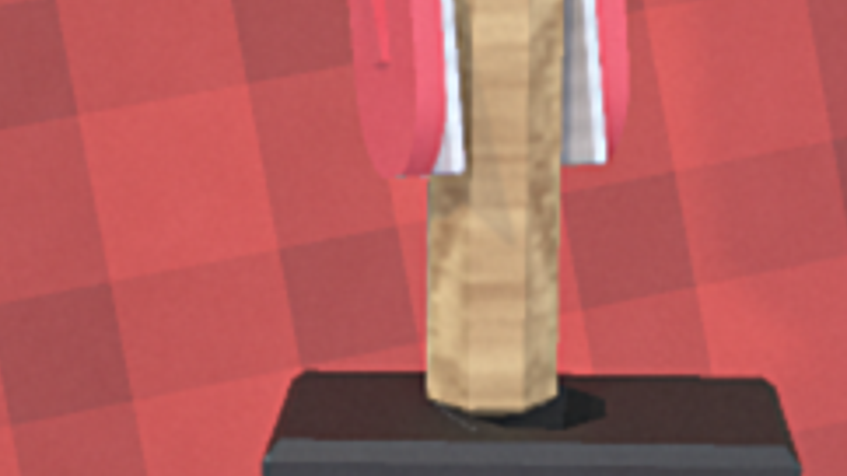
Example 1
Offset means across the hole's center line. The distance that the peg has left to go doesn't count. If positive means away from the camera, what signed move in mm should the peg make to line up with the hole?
-1.7 mm

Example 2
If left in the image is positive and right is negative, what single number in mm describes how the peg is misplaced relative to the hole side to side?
+3.3 mm

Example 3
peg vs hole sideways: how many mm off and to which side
3.3 mm, left
